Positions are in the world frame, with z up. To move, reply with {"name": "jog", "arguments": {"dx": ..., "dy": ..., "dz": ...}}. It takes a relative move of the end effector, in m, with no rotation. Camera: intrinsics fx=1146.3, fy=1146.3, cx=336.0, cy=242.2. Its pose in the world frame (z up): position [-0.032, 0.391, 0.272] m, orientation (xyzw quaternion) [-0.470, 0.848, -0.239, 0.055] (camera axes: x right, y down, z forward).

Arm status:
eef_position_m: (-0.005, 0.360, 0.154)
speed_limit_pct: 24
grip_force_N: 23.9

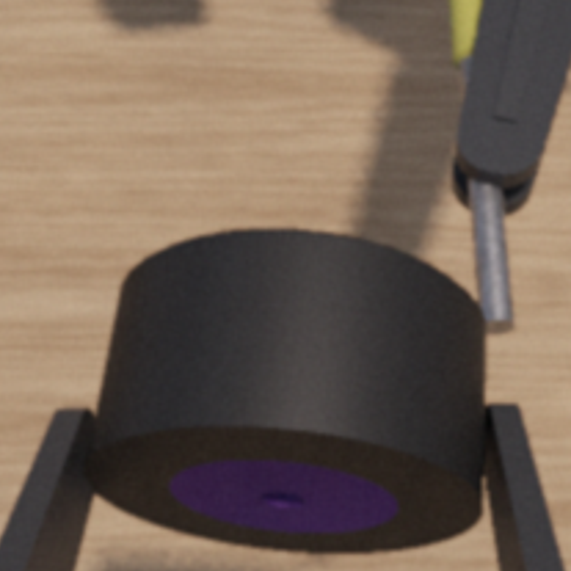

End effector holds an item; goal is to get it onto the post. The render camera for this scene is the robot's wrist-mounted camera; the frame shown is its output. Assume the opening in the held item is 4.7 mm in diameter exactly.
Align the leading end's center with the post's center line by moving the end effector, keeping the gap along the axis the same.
{"name": "jog", "arguments": {"dx": -0.013, "dy": -0.019, "dz": -0.003}}
